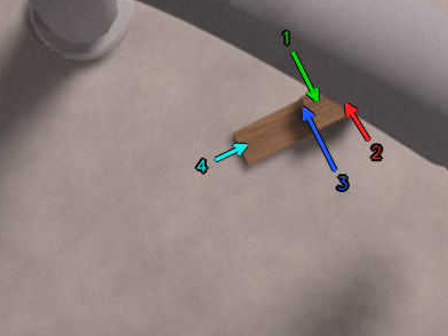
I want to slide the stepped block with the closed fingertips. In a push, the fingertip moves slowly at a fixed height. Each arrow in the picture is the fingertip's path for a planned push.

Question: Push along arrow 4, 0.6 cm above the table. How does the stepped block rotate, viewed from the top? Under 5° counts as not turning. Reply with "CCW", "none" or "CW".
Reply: none
